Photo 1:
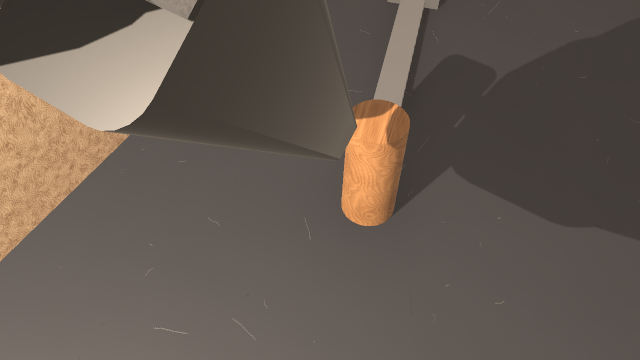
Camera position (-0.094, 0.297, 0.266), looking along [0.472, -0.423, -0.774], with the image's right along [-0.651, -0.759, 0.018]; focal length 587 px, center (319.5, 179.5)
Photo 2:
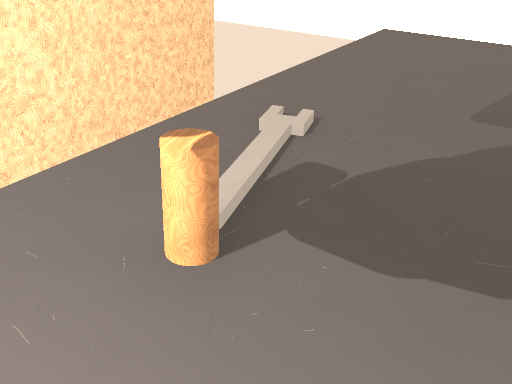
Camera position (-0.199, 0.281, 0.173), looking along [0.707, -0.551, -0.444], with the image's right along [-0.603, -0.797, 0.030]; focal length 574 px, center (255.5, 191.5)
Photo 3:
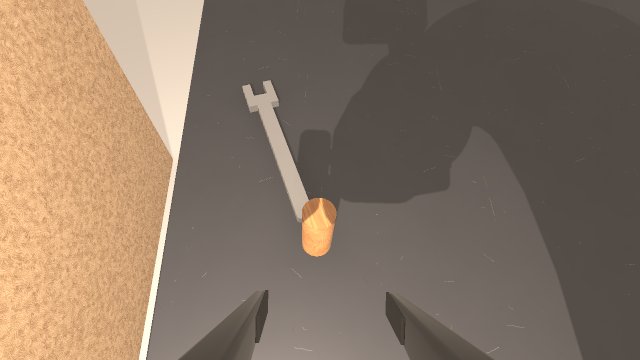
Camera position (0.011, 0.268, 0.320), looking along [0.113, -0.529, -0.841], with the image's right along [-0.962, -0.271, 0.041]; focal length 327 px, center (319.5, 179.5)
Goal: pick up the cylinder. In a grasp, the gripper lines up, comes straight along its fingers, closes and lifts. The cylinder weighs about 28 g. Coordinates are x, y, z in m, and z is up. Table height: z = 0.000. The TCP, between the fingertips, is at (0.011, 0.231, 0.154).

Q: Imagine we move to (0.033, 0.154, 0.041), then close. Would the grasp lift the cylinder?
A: No.

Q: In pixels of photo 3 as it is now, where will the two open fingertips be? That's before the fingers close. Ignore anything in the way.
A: (287, 237) and (349, 239)

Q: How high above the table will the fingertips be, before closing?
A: 0.041 m

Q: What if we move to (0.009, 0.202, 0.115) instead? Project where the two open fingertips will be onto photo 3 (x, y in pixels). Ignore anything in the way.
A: (292, 270) and (382, 272)

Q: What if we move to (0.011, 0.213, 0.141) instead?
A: (281, 274) and (385, 276)

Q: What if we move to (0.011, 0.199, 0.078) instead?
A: (293, 280) and (371, 282)

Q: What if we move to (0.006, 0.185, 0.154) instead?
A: (306, 221) and (408, 224)

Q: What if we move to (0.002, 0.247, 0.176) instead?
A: (270, 337) and (412, 339)
